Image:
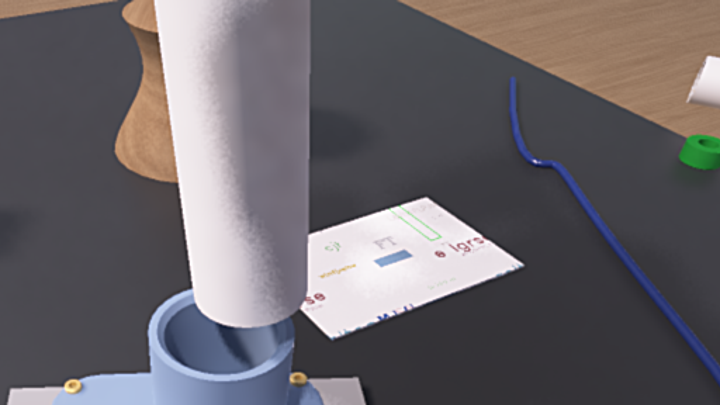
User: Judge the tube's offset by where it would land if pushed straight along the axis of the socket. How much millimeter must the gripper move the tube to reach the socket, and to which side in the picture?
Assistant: 5.5 mm to the left

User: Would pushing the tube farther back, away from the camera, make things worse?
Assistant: No

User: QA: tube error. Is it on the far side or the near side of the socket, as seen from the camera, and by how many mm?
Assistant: Near side, 1.0 mm

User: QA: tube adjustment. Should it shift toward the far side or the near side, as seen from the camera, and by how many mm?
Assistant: Far side, 1.0 mm

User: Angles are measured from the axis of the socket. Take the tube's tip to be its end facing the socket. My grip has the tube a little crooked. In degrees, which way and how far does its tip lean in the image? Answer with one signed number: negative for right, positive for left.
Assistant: -5°

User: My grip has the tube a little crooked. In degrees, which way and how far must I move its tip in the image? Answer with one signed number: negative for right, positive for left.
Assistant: 5°
